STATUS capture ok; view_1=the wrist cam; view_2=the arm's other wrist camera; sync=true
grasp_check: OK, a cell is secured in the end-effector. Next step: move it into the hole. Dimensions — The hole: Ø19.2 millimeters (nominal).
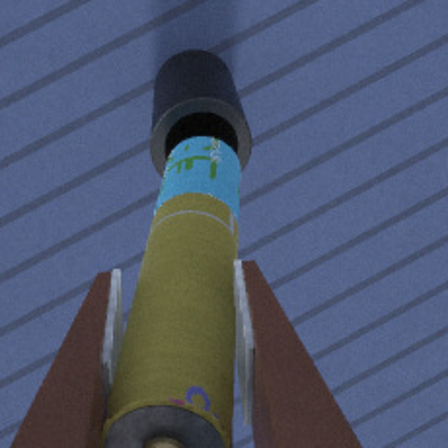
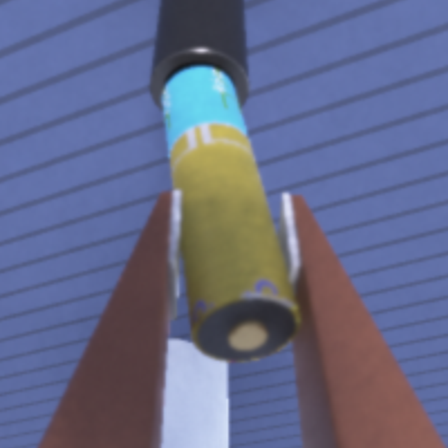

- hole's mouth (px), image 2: (199, 89)
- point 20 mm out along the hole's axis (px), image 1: (206, 188)
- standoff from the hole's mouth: 5.9 mm
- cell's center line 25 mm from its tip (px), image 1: (193, 240)
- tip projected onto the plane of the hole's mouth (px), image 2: (199, 81)
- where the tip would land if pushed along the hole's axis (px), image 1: (202, 156)
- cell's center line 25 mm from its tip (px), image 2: (212, 164)
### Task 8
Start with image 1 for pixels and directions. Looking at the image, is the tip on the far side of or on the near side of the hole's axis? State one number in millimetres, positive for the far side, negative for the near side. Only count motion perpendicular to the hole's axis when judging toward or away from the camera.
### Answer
2.8
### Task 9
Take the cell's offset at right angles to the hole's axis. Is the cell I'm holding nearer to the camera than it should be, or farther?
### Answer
It's farther than it should be.
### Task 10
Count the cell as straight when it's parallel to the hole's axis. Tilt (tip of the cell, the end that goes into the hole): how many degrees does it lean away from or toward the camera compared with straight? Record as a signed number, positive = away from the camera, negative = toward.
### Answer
-5°
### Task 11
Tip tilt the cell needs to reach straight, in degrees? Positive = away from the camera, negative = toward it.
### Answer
+5°
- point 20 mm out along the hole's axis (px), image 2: (197, 145)
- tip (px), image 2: (198, 96)
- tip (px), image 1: (203, 168)
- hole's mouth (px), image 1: (201, 146)
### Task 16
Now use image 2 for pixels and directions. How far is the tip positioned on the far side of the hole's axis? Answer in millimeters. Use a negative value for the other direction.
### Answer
-2.8
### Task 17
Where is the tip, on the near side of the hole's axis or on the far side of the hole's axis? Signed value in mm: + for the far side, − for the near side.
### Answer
-2.8
